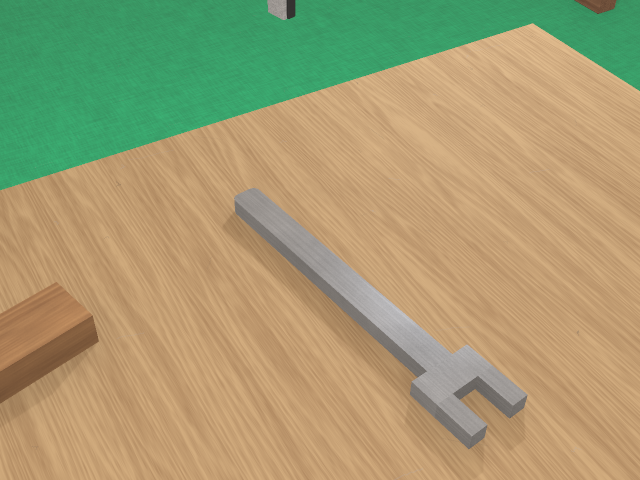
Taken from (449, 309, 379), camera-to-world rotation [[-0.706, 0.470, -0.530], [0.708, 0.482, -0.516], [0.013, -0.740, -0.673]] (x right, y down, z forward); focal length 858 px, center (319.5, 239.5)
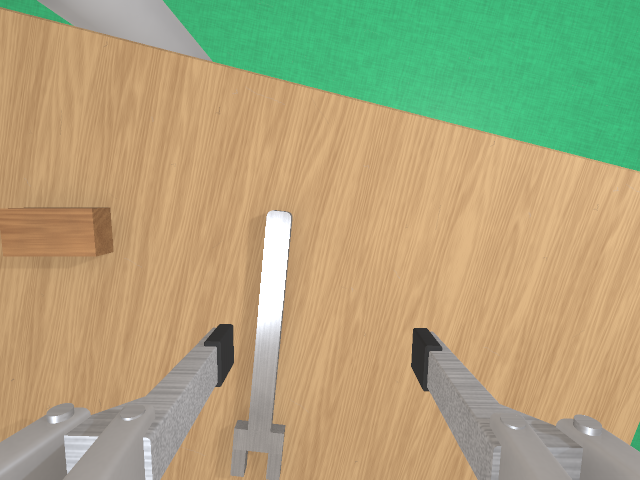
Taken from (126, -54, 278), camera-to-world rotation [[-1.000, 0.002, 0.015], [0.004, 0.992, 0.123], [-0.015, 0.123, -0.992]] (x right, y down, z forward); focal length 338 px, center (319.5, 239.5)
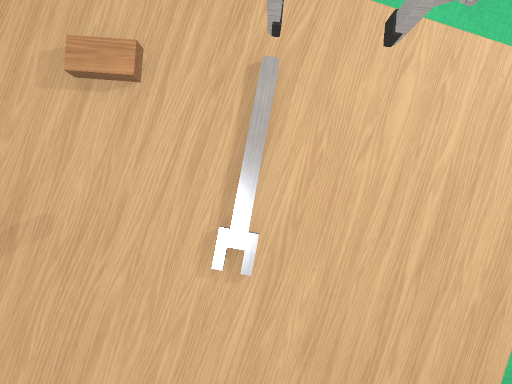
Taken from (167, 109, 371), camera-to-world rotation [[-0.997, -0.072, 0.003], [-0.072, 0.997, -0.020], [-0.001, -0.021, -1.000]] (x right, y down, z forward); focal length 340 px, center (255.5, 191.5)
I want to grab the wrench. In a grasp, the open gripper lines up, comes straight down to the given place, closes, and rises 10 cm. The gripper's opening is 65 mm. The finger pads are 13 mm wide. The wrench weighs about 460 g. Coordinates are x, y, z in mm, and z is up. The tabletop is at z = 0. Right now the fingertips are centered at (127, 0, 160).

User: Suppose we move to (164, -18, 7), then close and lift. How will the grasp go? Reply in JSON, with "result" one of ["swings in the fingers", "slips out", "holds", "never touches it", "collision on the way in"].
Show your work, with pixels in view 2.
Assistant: Open fingertips: (237, 242) and (318, 243)
Their height above the table: 7 mm
Way in: clear.
The fingers overlap it by 4 mm from their tips.
Width at the pads: 20 mm
Once gripped, the pads press on it about 5° from head-on.
Weight: about 460 g
Center of mass: (266, 360), 102 mm horizontally from the middle of where it's gripped
That's more twist than the pads can resist.
Answer: {"result": "swings in the fingers"}
